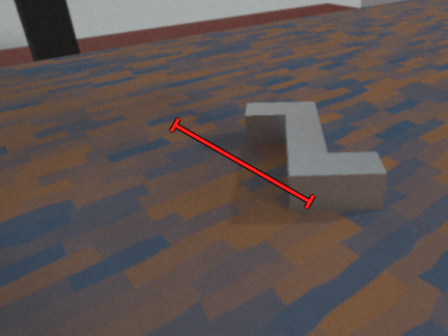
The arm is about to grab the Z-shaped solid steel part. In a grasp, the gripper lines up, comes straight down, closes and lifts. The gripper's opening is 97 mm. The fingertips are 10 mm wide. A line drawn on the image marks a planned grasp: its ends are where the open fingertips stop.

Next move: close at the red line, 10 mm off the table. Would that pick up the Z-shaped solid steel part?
No
